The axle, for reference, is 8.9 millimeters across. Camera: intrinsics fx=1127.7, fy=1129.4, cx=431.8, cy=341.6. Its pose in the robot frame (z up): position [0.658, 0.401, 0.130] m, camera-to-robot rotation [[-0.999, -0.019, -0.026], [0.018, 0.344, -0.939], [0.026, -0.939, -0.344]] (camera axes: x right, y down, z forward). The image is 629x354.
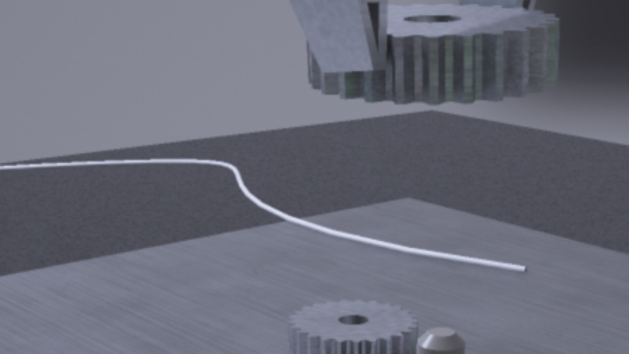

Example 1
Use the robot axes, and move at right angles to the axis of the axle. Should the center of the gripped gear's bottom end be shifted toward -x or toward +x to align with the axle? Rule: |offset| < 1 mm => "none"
-x
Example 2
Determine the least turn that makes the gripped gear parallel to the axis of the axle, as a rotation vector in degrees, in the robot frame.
[3, -2, 0]
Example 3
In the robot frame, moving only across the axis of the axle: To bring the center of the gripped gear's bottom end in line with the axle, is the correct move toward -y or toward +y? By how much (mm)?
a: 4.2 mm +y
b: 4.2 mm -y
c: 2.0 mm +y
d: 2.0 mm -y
c
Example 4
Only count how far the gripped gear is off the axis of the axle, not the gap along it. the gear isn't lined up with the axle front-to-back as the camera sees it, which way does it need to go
forward, toward the camera
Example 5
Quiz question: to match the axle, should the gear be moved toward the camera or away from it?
Toward it
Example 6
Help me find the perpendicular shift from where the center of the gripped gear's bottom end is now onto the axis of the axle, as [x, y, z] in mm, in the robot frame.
[-2.7, 2.0, 0.0]
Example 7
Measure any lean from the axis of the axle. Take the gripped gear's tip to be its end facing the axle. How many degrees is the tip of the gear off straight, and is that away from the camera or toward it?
3°, away from the camera
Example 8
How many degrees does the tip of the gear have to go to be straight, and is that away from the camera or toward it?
3°, toward the camera
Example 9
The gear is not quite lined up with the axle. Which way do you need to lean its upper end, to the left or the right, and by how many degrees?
To the right, 2°
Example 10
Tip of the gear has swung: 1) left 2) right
2
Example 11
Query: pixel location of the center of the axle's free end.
(441, 331)
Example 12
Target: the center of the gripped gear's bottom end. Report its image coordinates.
(433, 80)
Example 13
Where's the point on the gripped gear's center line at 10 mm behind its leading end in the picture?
(432, 20)
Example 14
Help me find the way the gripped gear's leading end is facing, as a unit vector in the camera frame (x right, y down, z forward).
[0.01, 0.92, 0.39]
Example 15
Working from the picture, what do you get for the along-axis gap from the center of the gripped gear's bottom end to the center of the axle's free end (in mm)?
44.9
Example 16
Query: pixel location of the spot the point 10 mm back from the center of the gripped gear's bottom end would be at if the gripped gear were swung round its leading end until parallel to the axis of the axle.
(434, 19)
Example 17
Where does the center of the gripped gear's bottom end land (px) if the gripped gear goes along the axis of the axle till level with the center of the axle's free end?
(426, 327)
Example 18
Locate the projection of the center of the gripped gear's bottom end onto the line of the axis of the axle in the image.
(449, 82)
